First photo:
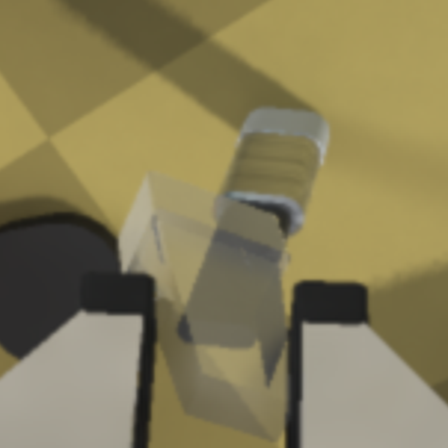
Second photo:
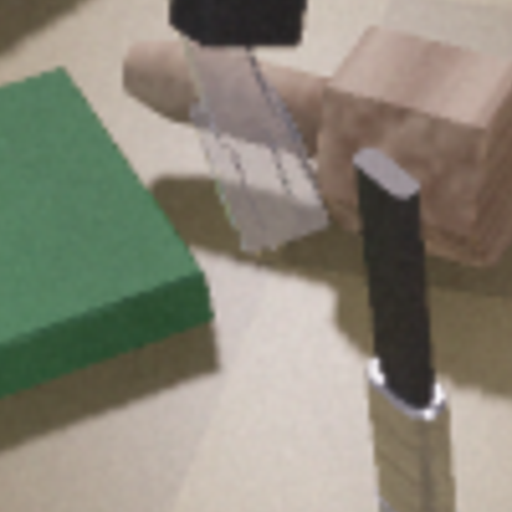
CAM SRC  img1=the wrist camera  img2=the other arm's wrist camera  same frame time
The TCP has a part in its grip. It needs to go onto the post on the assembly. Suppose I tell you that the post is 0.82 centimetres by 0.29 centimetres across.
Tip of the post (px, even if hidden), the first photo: (216, 334)
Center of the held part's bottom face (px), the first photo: (197, 228)
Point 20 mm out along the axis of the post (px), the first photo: (179, 442)
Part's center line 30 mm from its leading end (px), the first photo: (235, 386)
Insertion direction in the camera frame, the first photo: [0.20, -0.52, 0.83]
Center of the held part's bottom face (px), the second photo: (274, 210)
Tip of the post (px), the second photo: (386, 172)
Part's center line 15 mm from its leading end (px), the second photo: (220, 57)
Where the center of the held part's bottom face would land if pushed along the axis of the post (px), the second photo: (279, 245)
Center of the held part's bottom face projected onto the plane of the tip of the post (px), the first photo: (205, 209)
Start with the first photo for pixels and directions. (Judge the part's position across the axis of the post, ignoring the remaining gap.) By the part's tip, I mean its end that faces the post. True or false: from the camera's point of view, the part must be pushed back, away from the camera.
True
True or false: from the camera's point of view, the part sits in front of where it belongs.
True
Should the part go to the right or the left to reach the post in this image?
The right
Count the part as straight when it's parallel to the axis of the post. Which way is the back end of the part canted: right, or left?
It's canted right.
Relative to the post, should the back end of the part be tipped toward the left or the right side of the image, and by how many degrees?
Toward the left side, 15 degrees
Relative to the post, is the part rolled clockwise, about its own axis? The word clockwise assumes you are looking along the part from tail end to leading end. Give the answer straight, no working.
Yes
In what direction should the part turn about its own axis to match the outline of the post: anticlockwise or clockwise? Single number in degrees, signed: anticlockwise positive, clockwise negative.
+22
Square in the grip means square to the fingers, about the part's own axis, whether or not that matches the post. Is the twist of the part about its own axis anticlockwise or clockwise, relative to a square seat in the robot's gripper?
Clockwise
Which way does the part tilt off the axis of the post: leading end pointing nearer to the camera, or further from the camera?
Further
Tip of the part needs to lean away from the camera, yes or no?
No
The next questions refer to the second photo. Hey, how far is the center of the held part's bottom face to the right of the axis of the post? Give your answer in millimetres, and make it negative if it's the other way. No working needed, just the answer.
-10.6
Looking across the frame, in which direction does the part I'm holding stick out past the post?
To the left.
